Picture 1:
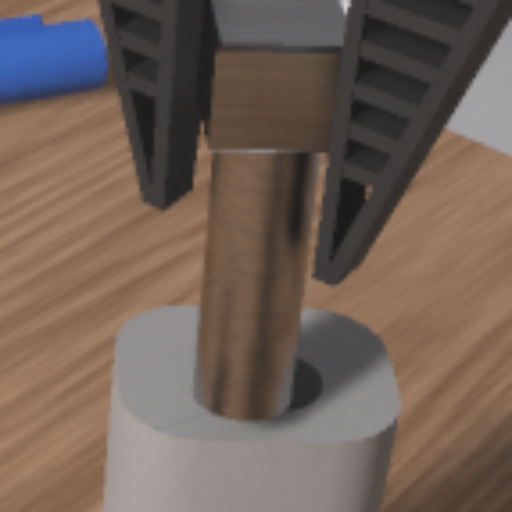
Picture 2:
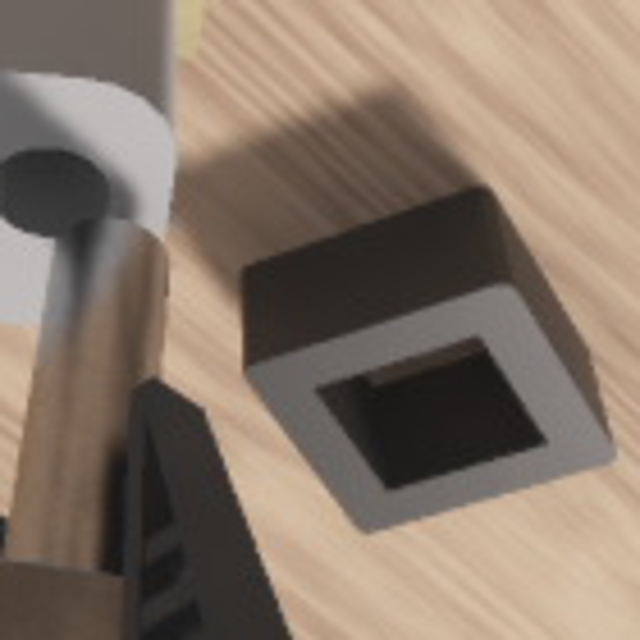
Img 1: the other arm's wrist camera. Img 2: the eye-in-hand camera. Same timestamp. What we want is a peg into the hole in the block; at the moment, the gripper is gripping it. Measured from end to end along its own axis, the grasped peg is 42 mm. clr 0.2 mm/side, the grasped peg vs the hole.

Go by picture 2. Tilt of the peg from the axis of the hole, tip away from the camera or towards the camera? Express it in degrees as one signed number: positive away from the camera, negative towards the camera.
0

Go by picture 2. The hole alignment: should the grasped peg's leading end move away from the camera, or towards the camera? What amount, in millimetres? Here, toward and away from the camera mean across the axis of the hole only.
Towards, 4.5 mm

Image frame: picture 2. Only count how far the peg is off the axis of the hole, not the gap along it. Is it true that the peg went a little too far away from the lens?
Yes

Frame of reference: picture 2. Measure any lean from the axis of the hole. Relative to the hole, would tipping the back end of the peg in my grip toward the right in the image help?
Yes

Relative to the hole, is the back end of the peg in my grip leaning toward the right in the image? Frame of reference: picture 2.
No
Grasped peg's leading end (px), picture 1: (241, 392)
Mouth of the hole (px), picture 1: (273, 380)
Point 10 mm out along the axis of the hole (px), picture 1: (283, 304)
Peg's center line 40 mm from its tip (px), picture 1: (278, 37)
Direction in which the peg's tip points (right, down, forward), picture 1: [-0.06, 0.84, 0.54]
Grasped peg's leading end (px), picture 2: (111, 260)
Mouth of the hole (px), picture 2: (49, 193)
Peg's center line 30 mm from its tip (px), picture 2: (68, 606)
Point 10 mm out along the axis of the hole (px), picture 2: (40, 288)
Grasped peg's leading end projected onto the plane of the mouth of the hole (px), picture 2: (112, 235)
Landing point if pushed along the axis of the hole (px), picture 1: (239, 413)

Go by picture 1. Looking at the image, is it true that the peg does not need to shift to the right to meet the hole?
No
